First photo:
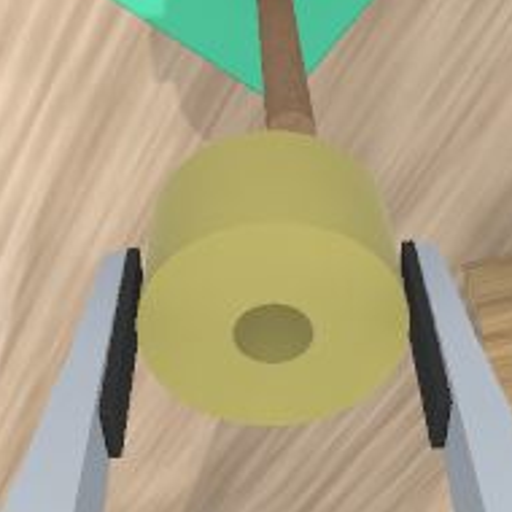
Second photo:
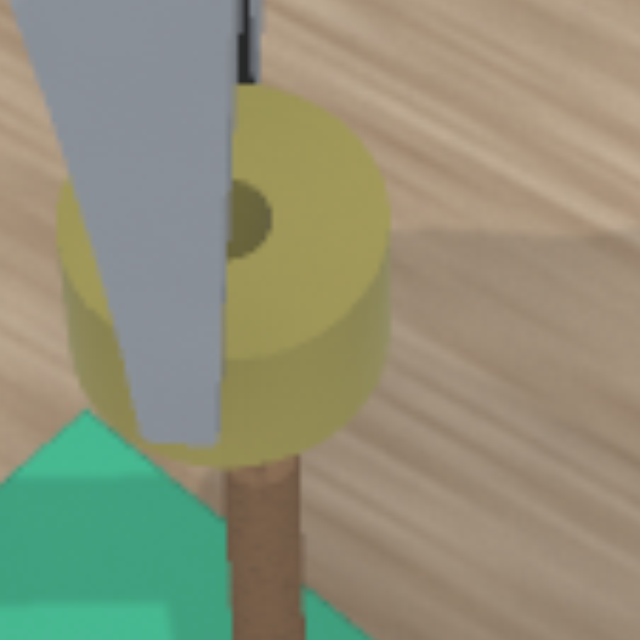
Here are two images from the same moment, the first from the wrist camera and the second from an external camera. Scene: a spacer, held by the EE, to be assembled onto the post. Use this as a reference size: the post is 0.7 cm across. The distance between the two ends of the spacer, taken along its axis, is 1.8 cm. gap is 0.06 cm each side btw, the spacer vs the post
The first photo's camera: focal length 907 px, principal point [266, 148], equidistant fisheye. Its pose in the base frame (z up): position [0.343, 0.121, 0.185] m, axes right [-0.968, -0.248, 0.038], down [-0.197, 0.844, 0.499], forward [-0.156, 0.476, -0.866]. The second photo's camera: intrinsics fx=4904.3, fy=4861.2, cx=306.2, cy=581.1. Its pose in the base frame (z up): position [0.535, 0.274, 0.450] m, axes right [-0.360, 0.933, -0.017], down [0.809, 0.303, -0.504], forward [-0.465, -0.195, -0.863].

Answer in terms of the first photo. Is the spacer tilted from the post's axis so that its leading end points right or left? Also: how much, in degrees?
right, 1°

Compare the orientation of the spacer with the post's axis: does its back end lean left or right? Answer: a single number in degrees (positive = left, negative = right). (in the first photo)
1

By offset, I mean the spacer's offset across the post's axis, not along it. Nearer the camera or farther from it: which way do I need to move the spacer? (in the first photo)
Farther from it.

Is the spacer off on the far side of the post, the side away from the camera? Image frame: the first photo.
No
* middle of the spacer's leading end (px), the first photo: [270, 232]
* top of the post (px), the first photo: [292, 138]
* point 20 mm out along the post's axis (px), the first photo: [302, 218]
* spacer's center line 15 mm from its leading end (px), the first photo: [272, 317]
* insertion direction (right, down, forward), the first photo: [-0.04, -0.50, 0.87]
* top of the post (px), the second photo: [259, 445]
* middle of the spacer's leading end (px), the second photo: [229, 331]
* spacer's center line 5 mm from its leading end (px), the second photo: [227, 300]
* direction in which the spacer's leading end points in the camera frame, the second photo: [0.02, 0.48, 0.88]
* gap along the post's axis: 25.0 mm
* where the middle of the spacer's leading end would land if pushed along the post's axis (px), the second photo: [238, 482]
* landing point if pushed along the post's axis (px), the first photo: [263, 129]

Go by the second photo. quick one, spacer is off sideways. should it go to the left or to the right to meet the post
to the right
